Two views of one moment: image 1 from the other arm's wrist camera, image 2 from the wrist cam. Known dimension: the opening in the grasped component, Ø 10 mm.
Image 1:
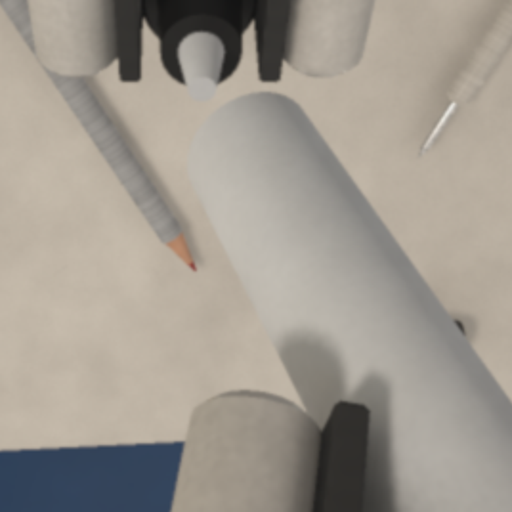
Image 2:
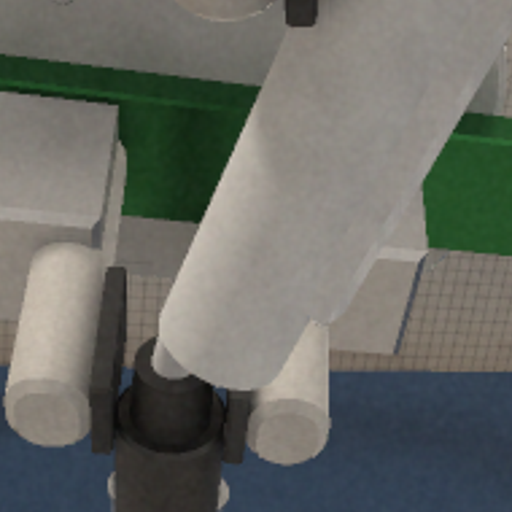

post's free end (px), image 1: (202, 89)
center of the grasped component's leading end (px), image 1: (248, 150)
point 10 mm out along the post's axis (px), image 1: (204, 160)
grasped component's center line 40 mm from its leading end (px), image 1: (440, 469)
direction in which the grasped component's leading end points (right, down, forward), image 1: [-0.29, -0.75, 0.60]
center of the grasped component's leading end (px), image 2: (220, 343)
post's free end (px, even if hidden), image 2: (175, 325)
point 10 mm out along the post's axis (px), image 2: (178, 255)
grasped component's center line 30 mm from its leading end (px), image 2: (349, 90)
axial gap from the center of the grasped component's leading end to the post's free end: 3 mm
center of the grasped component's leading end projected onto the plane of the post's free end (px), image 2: (218, 364)
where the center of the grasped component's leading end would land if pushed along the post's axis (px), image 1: (246, 129)
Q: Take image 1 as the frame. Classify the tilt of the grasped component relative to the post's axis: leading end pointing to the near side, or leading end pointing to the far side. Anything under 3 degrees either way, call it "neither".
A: far side
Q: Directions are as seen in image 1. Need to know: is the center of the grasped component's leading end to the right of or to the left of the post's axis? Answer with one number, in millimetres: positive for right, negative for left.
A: 4
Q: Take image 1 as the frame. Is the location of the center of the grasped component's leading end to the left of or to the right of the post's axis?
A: right
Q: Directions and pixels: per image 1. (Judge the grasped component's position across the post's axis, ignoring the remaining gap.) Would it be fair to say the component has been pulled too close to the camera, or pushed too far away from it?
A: pushed
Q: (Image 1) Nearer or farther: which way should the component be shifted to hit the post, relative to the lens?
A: Nearer
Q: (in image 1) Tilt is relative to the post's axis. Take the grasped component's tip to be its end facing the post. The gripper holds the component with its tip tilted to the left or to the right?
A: The tip is tilted to the left.
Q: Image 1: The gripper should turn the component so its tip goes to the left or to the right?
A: So the tip goes to the right.
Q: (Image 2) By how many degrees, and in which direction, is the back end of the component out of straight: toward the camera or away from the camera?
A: 7°, away from the camera
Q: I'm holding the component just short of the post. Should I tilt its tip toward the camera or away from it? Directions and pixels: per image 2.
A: Away from the camera.
